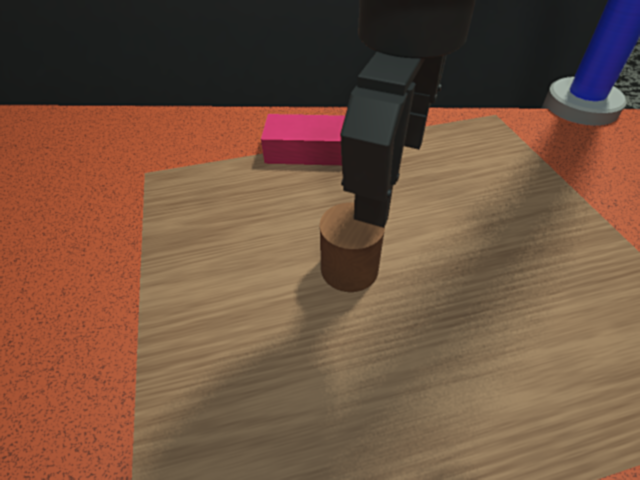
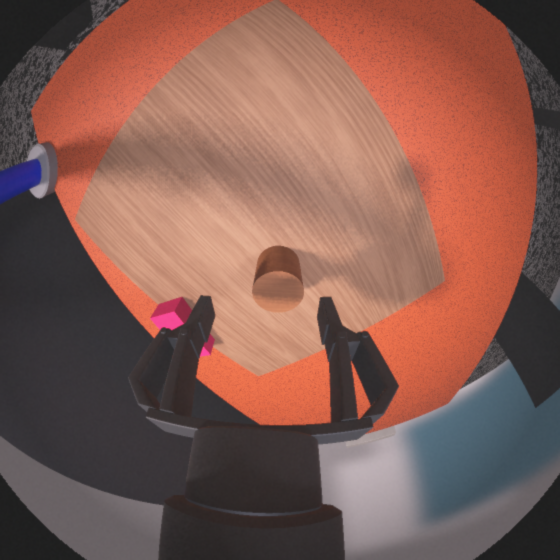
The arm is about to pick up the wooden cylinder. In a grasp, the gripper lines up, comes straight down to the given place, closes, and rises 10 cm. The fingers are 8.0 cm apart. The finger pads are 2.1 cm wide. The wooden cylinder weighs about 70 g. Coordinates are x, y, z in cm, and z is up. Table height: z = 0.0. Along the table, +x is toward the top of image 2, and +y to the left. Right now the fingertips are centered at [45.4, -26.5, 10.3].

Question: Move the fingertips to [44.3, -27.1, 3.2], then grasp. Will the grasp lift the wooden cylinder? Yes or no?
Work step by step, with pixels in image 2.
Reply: Open fingertips: [238, 269] and [313, 270]
Their height above the table: 3.2 cm
Way in: clear.
The fingers overlap it by 2.4 cm from their tips.
Width at the pads: 5.0 cm
Once gripped, the pads press on it about 5° from head-on.
Weight: about 70 g
Center of mass: [278, 277], 1.3 cm horizontally from the middle of where it's gripped
The pads can hold that.
Answer: Yes

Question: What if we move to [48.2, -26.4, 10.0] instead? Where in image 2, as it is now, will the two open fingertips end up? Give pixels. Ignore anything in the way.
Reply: [206, 273] and [320, 274]

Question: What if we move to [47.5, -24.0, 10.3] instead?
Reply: [177, 283] and [286, 284]

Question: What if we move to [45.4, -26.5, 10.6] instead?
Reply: [212, 308] and [318, 309]

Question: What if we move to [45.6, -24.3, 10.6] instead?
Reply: [185, 305] and [289, 308]

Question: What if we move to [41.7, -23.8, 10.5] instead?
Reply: [193, 336] and [282, 340]

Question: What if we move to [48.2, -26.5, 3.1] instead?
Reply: [227, 235] and [309, 235]

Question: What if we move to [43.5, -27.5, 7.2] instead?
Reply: [236, 299] and [322, 300]

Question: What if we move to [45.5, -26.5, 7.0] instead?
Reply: [222, 280] and [312, 281]
